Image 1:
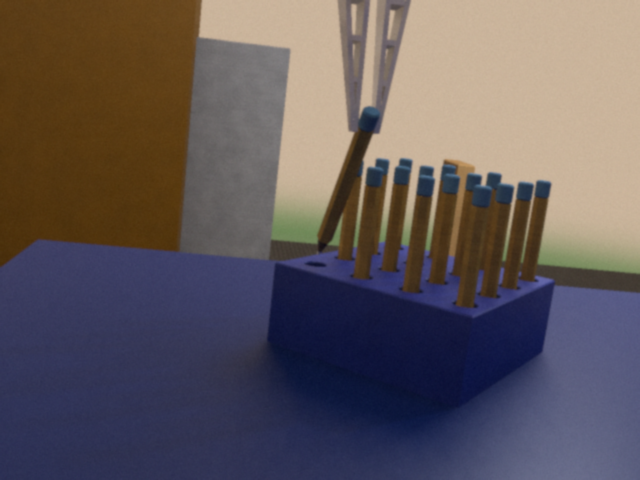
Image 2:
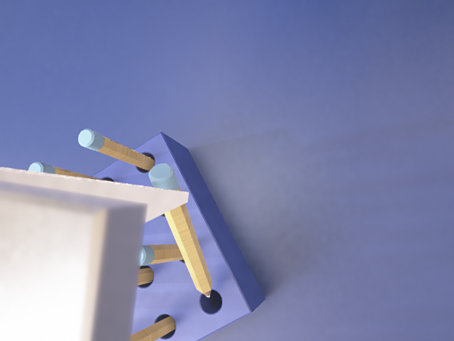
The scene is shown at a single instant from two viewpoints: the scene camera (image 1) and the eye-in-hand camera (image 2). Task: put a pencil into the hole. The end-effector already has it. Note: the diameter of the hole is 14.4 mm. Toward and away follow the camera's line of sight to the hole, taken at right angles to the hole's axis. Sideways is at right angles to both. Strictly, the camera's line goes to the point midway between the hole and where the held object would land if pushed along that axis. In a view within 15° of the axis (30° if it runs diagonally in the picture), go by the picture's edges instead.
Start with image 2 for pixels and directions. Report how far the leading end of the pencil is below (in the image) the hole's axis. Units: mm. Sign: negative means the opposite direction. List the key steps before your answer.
Leading end at (208, 296), hole at (210, 301)
Gap along the axis ≈ 7.1 mm
Pushed straight in, it lands at (212, 294)
Its miss has a component of 5.2 px toward the top of the picture
Scale that way ≈ 1.68 px/mm
Offset = 5.2 / 1.68 = 3.1 mm
Answer: -3.1
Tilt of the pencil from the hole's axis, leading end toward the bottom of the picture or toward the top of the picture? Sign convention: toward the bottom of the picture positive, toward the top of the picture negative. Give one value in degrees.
+26
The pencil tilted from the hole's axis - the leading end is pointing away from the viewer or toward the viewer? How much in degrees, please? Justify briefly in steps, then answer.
Leading end at (208, 296)
50 mm back along its center line: (192, 253)
If it were straight, that would be at (176, 312)
The difference has a component of 31.4 px toward the viewer
At about 1.94 px/mm, that's 31.4 / 1.94 = 16.2 mm
Its tail end leans asin(16.2 / 50) = 19° that way, so its leading end points away from the viewer
Answer: away, 19°
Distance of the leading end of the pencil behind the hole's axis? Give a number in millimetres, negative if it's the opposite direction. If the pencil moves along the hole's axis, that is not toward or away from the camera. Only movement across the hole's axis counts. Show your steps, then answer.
Image 2: leading end at (208, 296), hole at (210, 301)
Image 1: leading end at (318, 254), hole at (315, 264)
Let g be the gap along the axis, d the offset away from image 2's camera, and s the offset downward in image 2
s ≈ -3.1 mm
In image 2 it looks -0.2 mm out along the axis: 0.34 g + 0.94 d + 0.02 s = -0.2
In image 1 it looks 6.1 mm out along the axis: 0.98 g + 0.18 d + 0.13 s = 6.1
Solving: g = 7.1 mm, d = -2.7 mm
Answer: -2.7
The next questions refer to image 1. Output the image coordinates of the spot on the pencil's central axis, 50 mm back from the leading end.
(340, 196)
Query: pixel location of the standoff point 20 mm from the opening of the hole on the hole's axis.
(319, 233)
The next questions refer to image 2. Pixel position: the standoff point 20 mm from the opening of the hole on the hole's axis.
(200, 307)
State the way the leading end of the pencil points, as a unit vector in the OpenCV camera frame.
[0.13, 0.68, 0.72]
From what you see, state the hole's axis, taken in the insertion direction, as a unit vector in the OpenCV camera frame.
[0.26, 0.18, 0.95]
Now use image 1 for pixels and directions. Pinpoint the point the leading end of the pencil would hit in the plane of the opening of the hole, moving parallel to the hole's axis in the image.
(317, 265)
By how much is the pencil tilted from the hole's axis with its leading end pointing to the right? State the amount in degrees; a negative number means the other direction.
-10
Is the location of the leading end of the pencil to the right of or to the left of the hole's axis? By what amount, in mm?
right, 1.0 mm
